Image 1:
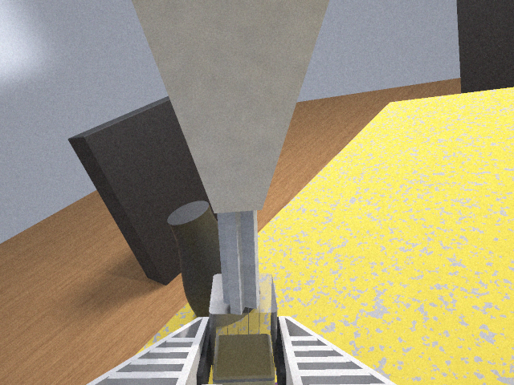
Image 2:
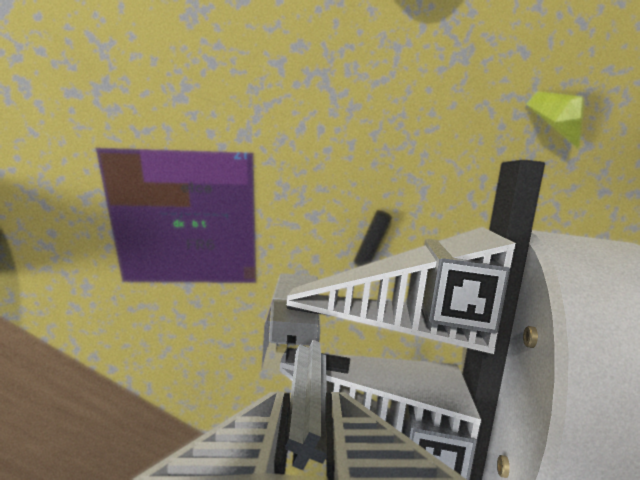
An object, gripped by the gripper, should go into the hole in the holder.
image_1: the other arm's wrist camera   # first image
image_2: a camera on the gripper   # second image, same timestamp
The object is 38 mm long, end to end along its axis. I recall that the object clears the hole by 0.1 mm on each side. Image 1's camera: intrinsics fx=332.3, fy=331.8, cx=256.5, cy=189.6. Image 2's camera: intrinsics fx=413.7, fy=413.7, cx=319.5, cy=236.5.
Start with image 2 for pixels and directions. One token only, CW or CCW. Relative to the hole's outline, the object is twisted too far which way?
CW
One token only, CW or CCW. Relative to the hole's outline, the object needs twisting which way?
CCW
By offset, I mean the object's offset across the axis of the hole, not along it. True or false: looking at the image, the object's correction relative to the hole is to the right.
False
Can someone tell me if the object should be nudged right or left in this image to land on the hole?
It should be nudged left.
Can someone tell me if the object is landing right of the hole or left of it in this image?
It's landing right of it.
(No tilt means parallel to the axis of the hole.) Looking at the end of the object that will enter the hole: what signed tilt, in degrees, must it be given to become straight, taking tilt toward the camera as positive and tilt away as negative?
-2°
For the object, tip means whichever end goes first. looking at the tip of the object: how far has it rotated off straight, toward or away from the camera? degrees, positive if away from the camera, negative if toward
-2°
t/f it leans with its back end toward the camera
false
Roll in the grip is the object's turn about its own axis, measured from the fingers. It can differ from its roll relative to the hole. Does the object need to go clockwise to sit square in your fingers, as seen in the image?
No
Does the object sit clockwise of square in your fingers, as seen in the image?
Yes
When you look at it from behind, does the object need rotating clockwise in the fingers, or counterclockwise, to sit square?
counterclockwise
